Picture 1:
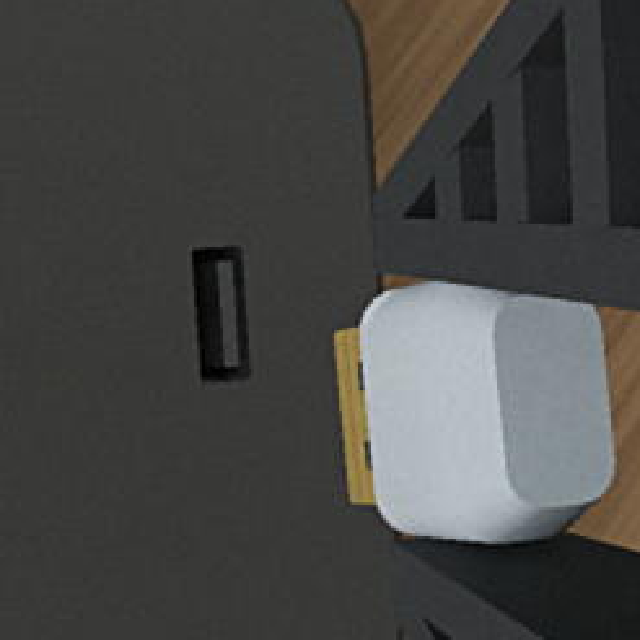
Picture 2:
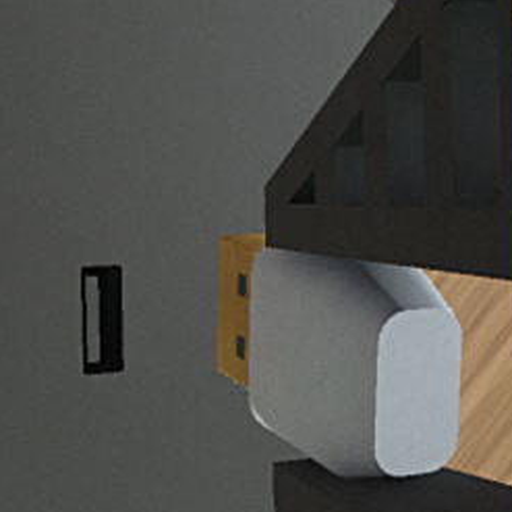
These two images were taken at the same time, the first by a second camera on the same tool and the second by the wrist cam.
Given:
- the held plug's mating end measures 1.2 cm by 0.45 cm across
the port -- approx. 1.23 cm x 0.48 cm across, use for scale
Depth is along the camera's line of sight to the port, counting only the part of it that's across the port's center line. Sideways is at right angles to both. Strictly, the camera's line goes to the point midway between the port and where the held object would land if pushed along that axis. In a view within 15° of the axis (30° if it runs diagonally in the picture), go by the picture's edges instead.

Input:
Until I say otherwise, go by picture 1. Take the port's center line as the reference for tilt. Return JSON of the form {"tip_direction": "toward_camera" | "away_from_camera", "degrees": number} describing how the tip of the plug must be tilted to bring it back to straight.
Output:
{"tip_direction": "toward_camera", "degrees": 2}
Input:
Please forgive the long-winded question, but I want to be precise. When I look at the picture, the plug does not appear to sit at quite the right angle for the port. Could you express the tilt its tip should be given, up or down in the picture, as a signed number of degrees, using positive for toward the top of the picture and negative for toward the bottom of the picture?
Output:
+4°
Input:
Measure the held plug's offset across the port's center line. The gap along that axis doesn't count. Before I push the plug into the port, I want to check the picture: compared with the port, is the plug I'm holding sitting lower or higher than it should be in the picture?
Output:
lower
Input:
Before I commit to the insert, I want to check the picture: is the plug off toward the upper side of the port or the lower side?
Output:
It's off toward the lower side in the picture.
